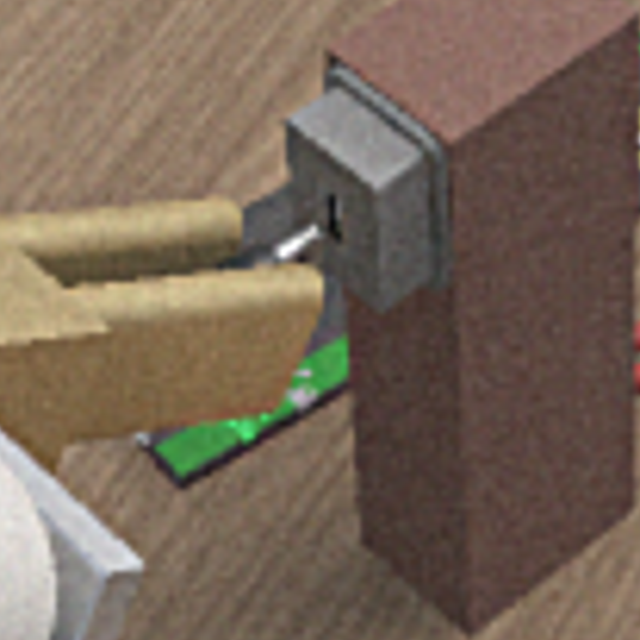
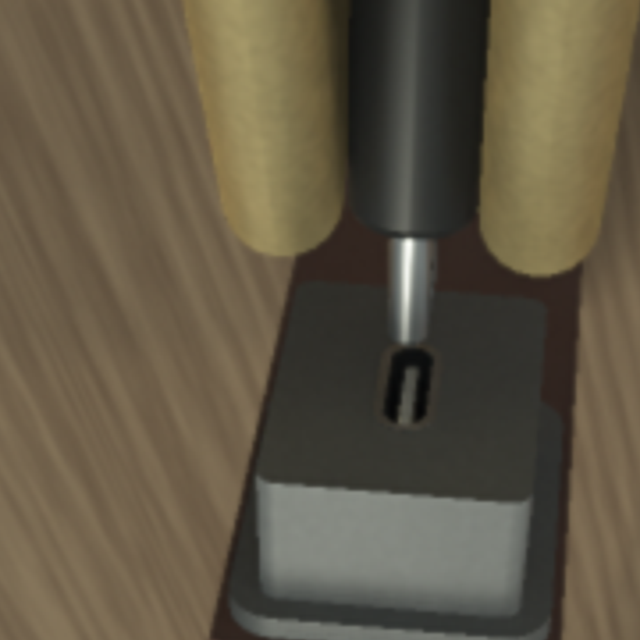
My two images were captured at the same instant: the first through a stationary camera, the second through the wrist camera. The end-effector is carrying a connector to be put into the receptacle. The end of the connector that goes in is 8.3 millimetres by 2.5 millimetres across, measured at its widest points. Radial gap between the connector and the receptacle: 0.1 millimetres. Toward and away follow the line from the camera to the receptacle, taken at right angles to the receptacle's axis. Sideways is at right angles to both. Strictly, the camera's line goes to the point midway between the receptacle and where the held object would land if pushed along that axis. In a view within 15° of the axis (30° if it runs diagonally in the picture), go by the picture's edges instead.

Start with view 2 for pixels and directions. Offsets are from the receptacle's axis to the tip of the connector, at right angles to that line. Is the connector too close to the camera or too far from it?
Too far
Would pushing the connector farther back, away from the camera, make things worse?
Yes
